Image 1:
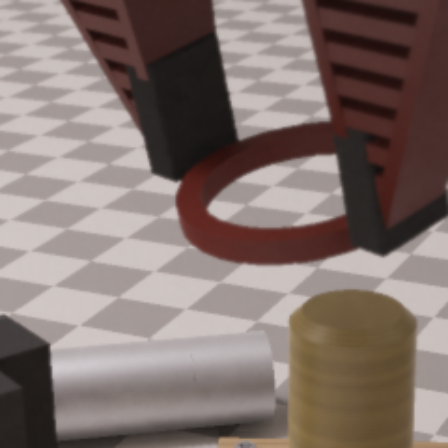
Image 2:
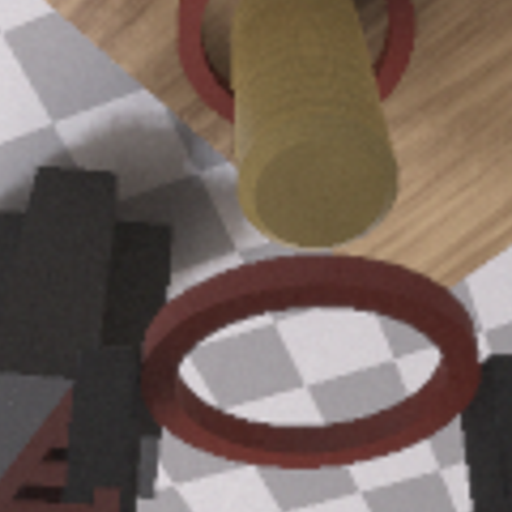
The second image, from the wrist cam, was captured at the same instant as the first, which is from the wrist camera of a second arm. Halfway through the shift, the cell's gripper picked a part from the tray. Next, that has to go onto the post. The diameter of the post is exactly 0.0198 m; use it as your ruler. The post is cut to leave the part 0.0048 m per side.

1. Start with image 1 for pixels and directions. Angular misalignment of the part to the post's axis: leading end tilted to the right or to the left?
Right
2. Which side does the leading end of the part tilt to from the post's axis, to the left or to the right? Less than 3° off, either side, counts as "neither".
Right
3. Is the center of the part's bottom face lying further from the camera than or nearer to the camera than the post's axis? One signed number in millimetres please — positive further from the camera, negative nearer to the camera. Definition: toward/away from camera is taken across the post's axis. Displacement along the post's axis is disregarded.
-4.7
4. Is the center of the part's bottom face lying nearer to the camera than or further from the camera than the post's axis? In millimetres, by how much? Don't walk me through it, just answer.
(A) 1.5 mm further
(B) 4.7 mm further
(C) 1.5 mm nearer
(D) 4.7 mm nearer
D
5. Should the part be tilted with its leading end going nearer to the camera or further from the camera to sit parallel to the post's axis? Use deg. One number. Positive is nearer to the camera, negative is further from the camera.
8.6
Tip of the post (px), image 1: [353, 309]
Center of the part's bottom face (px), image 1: [304, 201]
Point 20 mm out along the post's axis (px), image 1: [355, 185]
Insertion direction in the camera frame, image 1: [0.02, 0.92, 0.39]
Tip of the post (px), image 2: [319, 195]
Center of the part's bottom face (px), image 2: [309, 358]
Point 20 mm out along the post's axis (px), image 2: [334, 305]
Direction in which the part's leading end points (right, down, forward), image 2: [0.04, -0.72, 0.69]
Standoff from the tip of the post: 19.0 mm
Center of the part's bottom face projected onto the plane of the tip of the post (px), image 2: [299, 252]
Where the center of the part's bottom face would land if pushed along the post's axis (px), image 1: [304, 320]
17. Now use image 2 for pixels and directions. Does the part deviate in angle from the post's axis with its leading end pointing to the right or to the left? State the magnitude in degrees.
Right, 2.4°
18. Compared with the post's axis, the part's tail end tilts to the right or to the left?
Left
